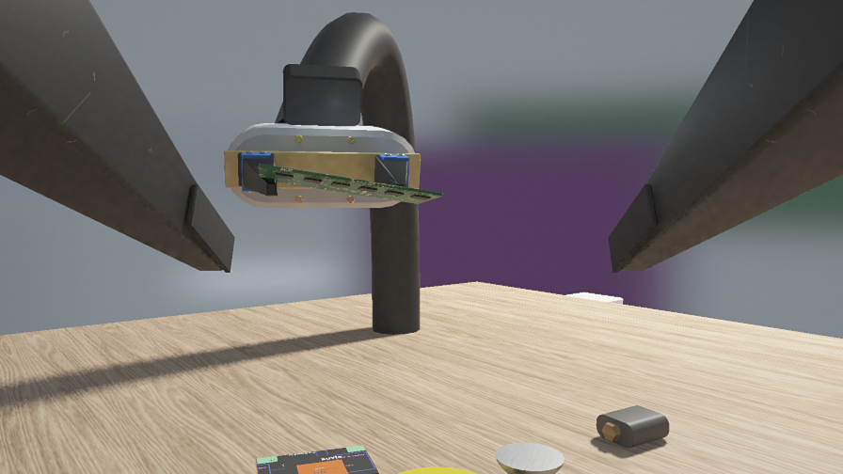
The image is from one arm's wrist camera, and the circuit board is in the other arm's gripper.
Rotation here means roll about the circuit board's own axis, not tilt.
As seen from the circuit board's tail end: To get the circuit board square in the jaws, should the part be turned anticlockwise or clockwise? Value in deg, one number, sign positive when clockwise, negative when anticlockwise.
+8

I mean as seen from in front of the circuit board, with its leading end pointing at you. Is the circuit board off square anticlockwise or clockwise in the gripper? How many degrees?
8° clockwise

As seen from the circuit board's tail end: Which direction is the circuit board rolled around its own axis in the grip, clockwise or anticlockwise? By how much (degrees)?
8° anticlockwise
